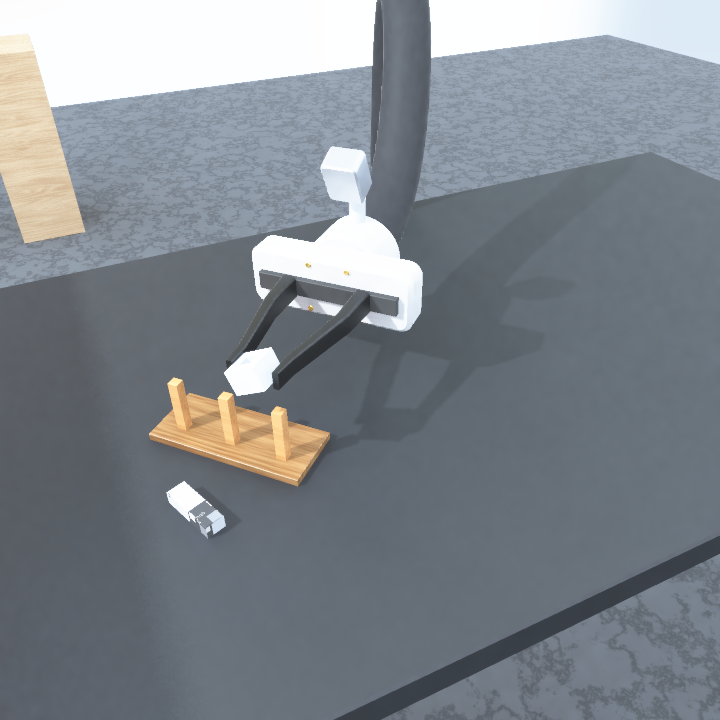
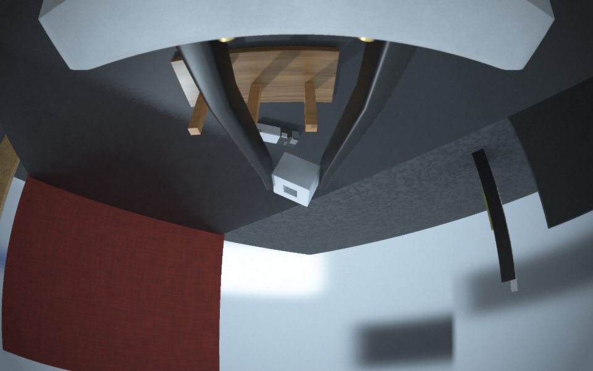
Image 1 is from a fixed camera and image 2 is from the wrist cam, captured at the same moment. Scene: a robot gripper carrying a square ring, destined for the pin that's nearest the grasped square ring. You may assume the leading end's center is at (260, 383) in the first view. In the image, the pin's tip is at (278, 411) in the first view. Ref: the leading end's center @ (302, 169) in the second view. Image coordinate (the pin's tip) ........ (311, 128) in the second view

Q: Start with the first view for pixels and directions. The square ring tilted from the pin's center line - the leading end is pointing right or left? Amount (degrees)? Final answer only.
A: 20° right
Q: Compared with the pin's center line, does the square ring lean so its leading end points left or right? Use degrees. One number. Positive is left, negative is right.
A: -20
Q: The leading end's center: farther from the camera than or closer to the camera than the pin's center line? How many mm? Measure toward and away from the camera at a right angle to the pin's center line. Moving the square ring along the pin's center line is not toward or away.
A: 3.0 mm closer
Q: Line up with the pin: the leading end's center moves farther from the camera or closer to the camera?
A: Farther
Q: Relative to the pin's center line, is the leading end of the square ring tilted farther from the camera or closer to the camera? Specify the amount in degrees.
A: 16° closer
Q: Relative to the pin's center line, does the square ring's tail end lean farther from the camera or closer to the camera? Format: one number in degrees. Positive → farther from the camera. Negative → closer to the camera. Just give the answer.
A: +16
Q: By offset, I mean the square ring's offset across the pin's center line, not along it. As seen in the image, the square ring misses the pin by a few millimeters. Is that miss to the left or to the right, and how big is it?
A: To the left, 10.2 mm
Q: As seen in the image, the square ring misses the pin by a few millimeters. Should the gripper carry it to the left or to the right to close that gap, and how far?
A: To the right, 10.2 mm
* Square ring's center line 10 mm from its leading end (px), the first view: (253, 371)
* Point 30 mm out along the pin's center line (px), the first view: (274, 378)
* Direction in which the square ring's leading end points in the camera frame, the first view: [0.40, 0.84, 0.38]
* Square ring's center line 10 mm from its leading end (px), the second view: (296, 180)
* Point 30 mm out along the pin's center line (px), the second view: (312, 163)
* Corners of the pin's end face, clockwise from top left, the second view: (305, 124), (317, 124), (316, 131), (305, 131)
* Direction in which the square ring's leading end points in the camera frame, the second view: [0.43, -0.80, 0.42]
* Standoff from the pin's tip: 29.7 mm
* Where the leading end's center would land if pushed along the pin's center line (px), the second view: (301, 134)
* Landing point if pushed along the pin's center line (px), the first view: (264, 415)
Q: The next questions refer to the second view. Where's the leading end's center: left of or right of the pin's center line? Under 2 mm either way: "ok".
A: Left
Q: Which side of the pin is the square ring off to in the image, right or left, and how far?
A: Left, 7.2 mm
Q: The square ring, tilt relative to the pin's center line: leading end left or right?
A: Right
